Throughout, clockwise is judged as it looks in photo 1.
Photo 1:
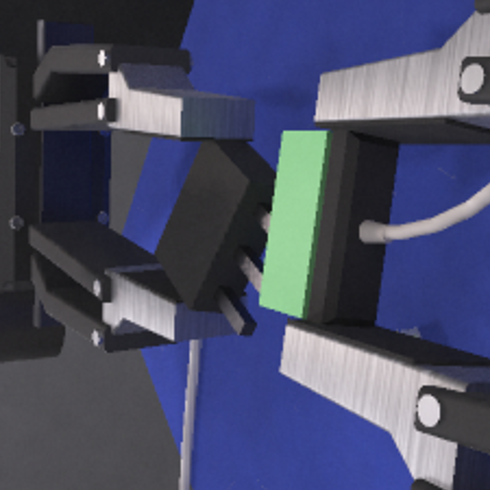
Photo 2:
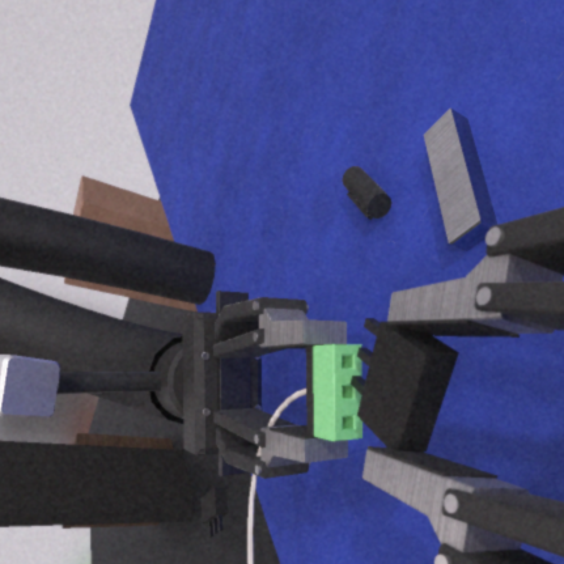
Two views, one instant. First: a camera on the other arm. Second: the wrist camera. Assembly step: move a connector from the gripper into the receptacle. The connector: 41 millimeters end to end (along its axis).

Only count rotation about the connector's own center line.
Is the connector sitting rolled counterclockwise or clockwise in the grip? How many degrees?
Clockwise, 12°
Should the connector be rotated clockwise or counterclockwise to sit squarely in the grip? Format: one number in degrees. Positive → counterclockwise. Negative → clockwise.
+12
